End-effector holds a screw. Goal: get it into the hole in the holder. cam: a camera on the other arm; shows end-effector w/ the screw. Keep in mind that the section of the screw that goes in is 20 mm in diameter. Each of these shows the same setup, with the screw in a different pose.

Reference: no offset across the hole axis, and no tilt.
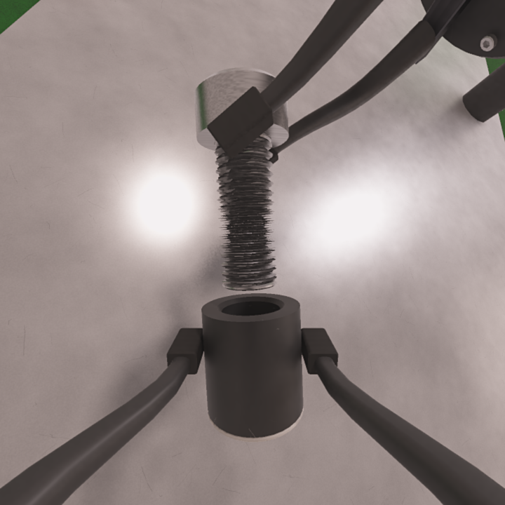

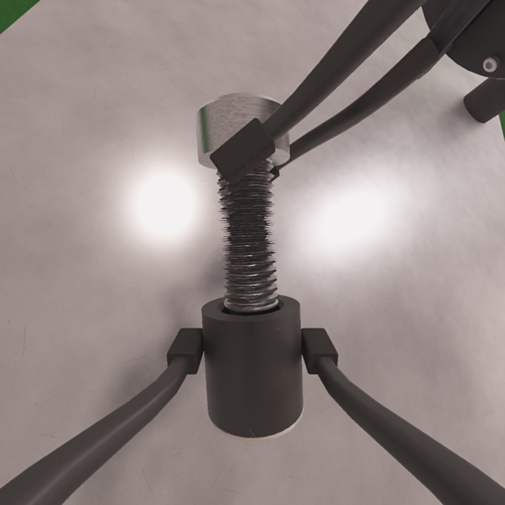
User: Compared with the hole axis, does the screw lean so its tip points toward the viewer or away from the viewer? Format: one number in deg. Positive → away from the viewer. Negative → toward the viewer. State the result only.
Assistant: 0
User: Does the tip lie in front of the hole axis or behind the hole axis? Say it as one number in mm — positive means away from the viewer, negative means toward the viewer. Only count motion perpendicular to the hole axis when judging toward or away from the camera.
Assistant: 0
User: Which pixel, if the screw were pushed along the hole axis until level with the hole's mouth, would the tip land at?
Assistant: (251, 305)
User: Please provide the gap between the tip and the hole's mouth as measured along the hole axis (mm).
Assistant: 0 mm

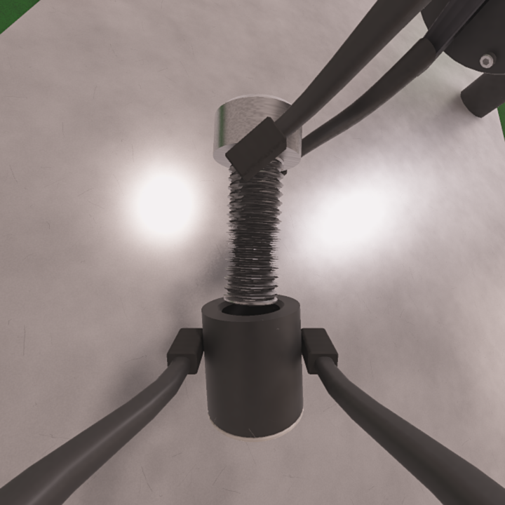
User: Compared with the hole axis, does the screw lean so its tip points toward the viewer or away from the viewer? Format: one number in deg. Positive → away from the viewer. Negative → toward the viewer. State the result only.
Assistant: -4
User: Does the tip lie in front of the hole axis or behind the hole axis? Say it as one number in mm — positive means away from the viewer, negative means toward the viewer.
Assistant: 0
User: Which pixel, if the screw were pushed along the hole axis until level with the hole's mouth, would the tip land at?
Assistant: (250, 304)
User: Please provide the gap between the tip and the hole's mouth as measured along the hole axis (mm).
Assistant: 2 mm

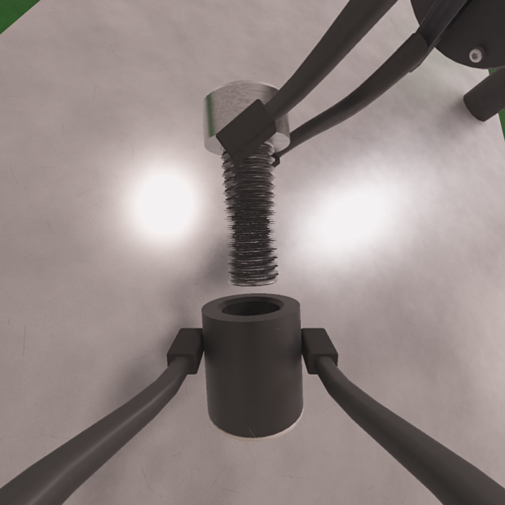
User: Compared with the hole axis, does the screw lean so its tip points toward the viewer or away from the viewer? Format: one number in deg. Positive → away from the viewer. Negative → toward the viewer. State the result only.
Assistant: 0
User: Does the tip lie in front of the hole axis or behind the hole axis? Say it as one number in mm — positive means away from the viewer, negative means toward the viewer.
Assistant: 6
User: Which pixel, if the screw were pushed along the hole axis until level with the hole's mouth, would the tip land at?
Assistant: (254, 300)
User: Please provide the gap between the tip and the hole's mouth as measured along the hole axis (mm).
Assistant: 7 mm

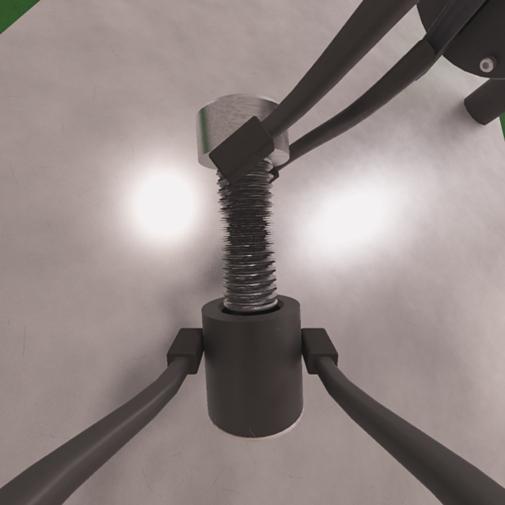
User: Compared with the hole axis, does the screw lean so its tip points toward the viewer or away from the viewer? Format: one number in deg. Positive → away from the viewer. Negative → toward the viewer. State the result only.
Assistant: 0
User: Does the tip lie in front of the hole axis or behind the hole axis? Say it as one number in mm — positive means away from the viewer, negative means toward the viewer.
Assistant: 0
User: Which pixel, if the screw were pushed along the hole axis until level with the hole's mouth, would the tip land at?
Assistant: (250, 304)
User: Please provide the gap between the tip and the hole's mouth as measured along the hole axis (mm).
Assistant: 0 mm

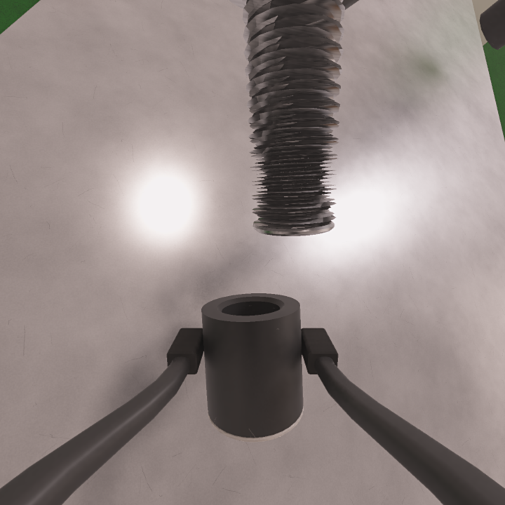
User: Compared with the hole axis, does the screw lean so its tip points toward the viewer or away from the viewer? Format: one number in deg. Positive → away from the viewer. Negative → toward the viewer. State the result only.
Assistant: 11
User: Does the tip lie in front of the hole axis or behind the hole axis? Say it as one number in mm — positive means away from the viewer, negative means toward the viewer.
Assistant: -28
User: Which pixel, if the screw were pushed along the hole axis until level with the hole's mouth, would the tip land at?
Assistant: (296, 335)
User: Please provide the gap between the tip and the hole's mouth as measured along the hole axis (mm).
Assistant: 27 mm

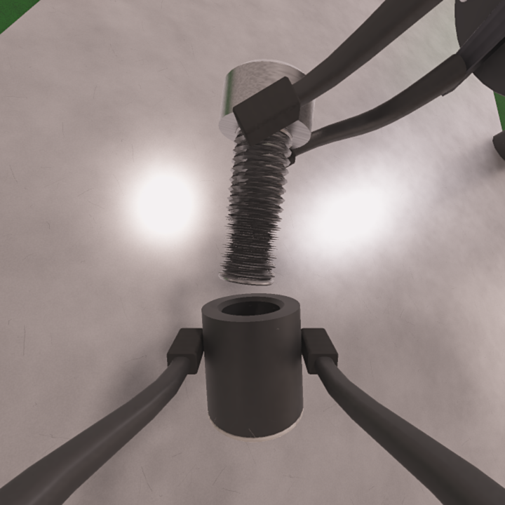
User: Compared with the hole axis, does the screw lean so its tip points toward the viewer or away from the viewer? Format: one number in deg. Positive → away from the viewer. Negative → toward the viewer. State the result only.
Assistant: -2
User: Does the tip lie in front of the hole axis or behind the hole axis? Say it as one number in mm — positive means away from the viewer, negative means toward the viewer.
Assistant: -3
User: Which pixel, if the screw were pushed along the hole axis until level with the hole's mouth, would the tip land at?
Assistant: (247, 307)
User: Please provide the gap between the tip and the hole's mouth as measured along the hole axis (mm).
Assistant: 9 mm

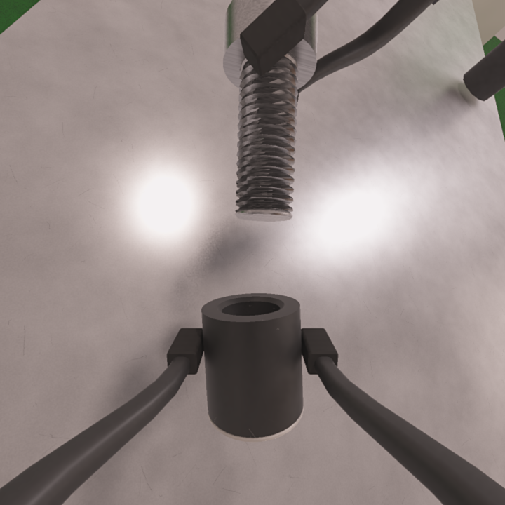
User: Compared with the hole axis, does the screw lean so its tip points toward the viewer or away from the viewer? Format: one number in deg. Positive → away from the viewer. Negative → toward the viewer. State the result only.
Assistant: -5
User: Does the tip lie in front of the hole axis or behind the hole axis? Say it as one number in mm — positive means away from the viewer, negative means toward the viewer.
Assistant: -3
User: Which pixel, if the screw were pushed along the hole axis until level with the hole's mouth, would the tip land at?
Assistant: (267, 307)
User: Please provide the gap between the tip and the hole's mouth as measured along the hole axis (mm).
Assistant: 31 mm
